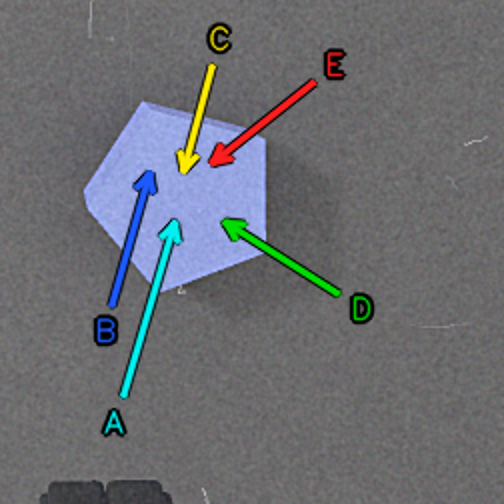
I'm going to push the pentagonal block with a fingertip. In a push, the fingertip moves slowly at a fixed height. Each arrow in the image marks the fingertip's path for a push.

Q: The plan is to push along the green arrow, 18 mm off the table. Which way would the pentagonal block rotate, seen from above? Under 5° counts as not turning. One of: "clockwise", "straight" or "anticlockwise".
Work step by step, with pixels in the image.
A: The push goes from [337, 293] to [225, 222].
In the image, it goes mostly left.
The center of mass is at [179, 193]. Projected to the push's height, it's at [182, 196].
The push's line passes through the center of mass.
Pushing left, through the center of mass, slides it with almost no turn.
Answer: straight
